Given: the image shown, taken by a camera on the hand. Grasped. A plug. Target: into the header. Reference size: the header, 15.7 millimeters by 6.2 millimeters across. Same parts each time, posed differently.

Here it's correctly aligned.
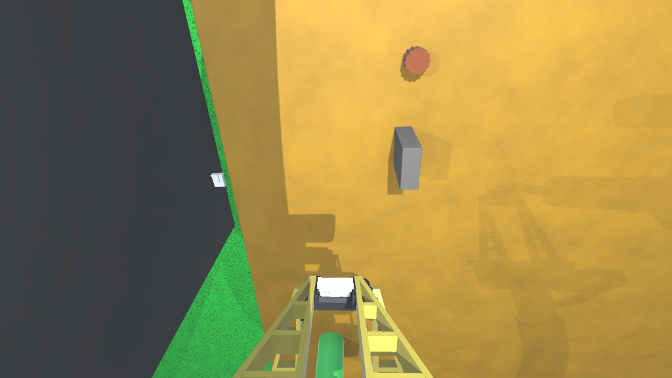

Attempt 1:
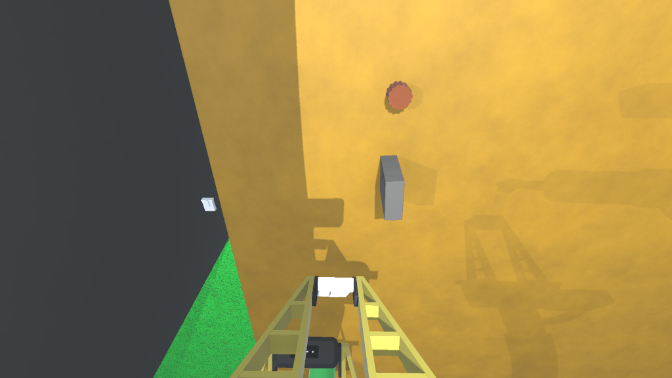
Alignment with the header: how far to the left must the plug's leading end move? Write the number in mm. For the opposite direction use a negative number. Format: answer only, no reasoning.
15.0
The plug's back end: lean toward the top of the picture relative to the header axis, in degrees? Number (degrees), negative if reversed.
0
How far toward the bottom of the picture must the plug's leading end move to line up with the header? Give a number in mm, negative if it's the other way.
27.9
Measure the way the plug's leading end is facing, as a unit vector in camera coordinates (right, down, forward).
[-0.11, 0.47, 0.87]
